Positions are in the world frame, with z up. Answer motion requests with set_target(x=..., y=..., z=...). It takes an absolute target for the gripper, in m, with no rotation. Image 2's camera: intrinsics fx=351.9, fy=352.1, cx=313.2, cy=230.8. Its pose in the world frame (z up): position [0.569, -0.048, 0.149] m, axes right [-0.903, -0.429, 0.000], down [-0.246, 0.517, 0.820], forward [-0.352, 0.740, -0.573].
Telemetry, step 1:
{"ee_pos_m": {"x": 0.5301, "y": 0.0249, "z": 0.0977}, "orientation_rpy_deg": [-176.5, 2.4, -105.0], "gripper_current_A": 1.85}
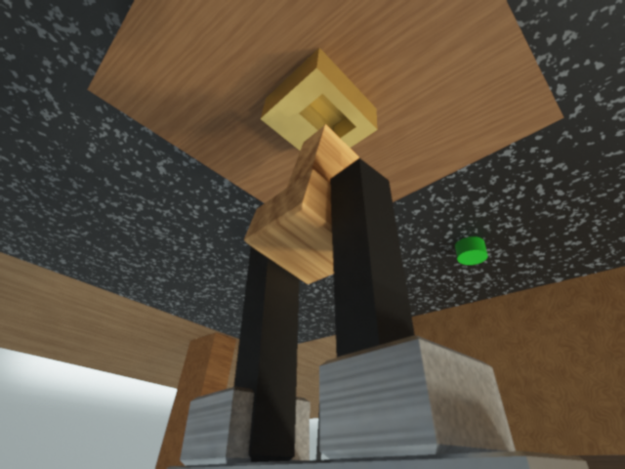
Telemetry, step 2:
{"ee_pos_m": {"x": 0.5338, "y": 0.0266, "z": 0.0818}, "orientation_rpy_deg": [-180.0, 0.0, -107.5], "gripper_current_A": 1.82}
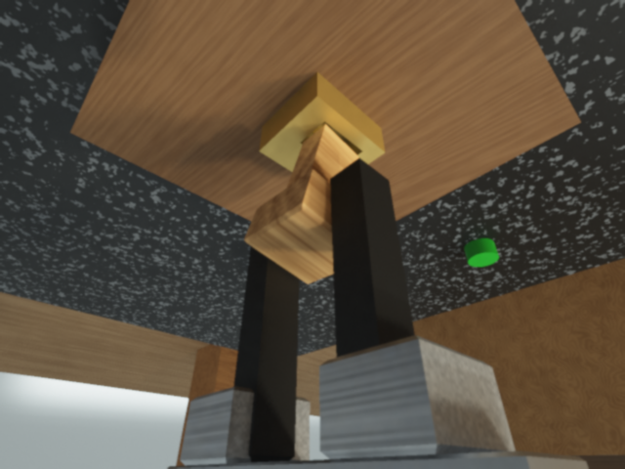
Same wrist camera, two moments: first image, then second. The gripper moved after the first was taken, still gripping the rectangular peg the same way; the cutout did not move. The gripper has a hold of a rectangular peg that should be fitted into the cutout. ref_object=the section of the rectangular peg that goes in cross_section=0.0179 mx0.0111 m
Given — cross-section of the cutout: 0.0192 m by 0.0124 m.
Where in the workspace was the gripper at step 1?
{"x": 0.5301, "y": 0.0249, "z": 0.0977}

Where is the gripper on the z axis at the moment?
0.0818

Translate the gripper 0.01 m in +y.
set_target(x=0.5338, y=0.0366, z=0.0818)

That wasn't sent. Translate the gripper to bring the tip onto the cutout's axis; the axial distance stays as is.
set_target(x=0.5337, y=0.0270, z=0.0818)
